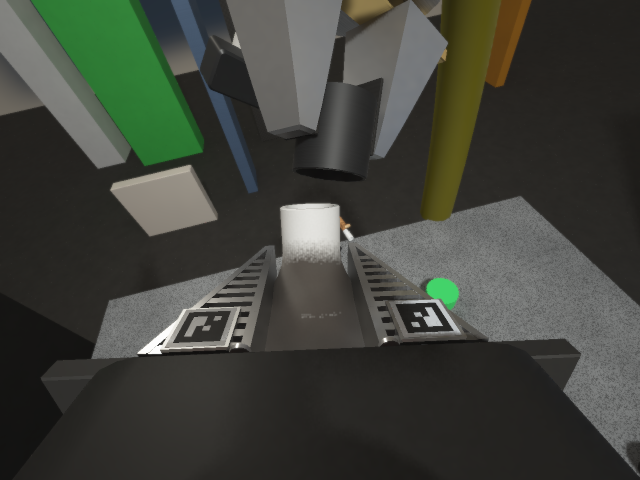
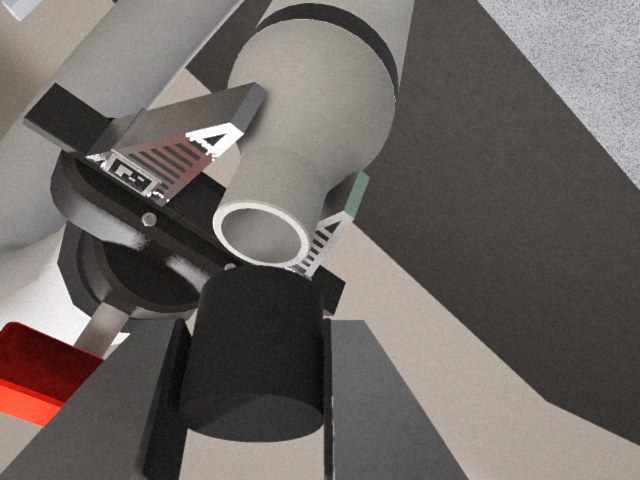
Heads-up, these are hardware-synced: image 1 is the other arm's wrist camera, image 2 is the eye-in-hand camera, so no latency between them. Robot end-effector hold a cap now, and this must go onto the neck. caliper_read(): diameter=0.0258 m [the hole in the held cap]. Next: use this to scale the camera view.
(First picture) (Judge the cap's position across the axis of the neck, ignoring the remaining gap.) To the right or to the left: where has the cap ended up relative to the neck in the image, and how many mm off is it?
To the right, 7.9 mm
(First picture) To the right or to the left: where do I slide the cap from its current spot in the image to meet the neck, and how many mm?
To the left, 7.9 mm
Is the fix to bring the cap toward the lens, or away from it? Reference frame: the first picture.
Away from the lens, 4.3 mm.
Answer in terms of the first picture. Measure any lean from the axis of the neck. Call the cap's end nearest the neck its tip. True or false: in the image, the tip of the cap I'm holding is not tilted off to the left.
False
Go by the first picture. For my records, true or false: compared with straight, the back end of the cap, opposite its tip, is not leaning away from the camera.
False
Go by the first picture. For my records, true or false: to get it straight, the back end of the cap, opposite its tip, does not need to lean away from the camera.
True
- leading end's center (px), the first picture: (329, 175)
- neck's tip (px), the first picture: (309, 206)
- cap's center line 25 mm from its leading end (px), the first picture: (337, 107)
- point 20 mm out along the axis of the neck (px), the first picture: (307, 154)
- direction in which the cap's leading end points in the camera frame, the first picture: [-0.12, 0.99, 0.10]
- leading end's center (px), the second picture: (262, 300)
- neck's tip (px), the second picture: (261, 237)
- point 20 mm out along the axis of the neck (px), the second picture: (234, 309)
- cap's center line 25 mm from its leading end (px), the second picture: (252, 407)
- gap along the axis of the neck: 11.7 mm
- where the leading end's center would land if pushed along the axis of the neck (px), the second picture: (275, 261)
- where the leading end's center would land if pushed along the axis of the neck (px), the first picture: (329, 206)
